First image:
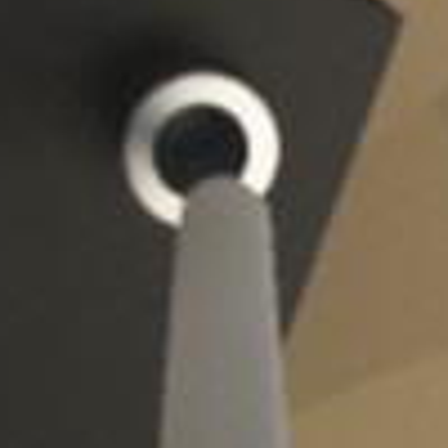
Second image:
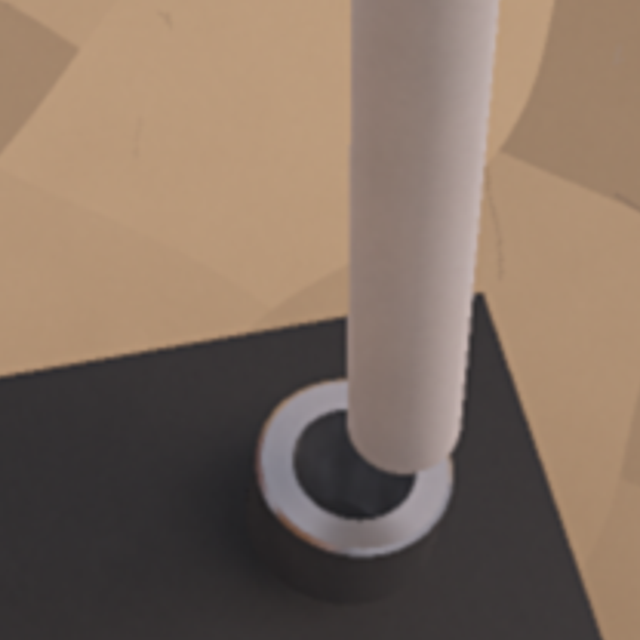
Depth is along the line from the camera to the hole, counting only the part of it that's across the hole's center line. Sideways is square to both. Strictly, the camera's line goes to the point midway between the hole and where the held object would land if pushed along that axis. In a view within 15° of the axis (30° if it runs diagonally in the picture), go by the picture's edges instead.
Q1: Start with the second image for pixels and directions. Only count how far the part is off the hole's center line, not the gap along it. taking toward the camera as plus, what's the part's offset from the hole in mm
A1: +1.7 mm
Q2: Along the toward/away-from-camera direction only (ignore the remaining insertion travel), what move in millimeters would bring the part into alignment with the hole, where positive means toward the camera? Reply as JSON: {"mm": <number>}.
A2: {"mm": -1.7}
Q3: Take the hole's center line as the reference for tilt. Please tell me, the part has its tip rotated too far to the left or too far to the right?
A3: Too far to the right.
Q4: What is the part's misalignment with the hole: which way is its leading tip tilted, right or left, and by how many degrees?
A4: Right, 5.0 degrees
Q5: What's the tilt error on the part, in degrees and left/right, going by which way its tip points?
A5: 5.0° right
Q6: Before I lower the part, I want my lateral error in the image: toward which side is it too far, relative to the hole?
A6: The right.
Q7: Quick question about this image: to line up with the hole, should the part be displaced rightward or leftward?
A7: It should be displaced leftward.
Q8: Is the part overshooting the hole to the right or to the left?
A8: right
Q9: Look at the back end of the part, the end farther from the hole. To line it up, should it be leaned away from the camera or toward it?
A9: Away
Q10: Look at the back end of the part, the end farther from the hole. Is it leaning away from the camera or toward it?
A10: Toward it
